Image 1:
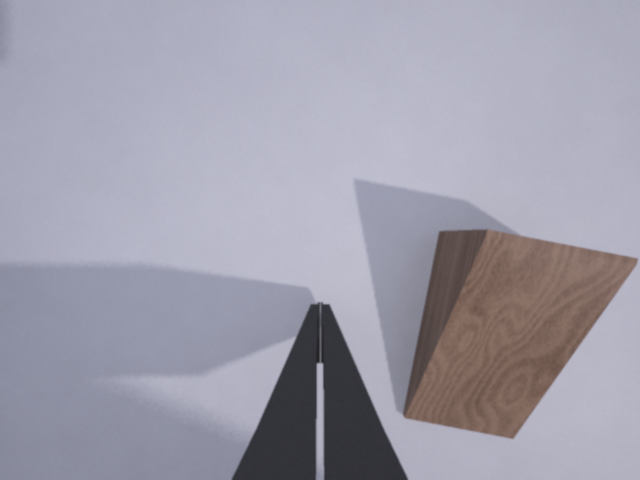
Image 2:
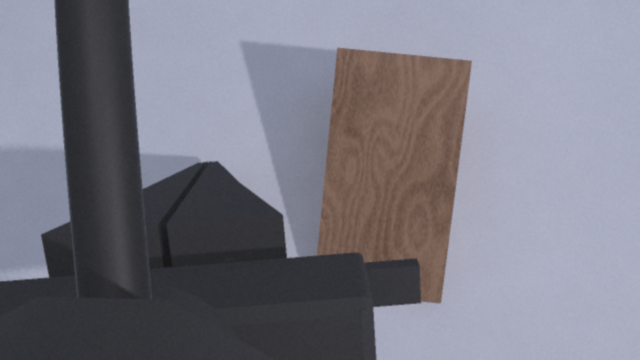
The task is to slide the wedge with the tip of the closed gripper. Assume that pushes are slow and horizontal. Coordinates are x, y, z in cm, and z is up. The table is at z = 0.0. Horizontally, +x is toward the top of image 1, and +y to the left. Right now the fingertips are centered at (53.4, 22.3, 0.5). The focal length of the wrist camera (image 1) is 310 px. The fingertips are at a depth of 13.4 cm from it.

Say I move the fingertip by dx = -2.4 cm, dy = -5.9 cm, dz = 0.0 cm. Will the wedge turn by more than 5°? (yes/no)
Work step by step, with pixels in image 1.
The push goes from (320, 314) to (457, 370).
In image 1, it goes mostly right.
The center of mass is at (497, 314). Projected to the push's height, it's at (485, 309).
The push's line passes below the center of mass.
Pushing right, below the center of mass, turns it counterclockwise.
Answer: yes
